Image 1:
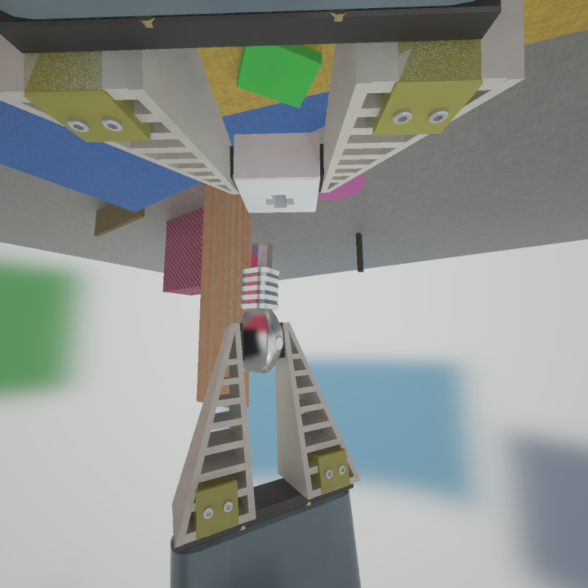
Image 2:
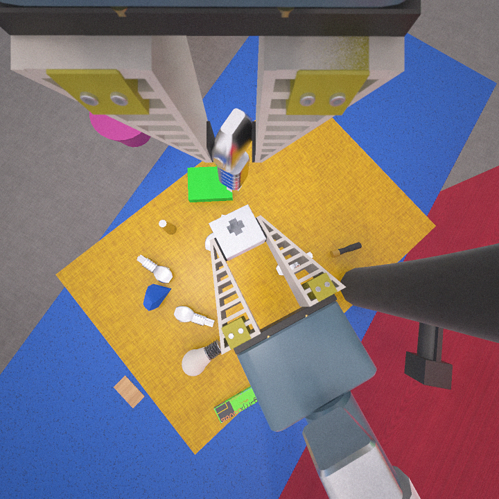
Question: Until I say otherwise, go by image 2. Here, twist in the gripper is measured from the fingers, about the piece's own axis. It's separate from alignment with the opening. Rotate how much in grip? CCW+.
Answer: +31°
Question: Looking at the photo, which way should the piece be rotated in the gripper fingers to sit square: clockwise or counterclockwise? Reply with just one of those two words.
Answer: counterclockwise
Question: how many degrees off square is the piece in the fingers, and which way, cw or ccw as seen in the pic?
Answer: 31° cw
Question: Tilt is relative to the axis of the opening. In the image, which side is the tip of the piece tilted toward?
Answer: Left
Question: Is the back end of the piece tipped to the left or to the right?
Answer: right
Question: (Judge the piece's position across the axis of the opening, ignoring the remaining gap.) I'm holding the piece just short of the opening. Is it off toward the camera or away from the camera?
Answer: It's off away from the camera.
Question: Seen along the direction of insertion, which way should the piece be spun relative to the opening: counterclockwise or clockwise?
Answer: It should be spun clockwise.
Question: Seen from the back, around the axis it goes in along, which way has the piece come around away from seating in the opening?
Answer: Counterclockwise
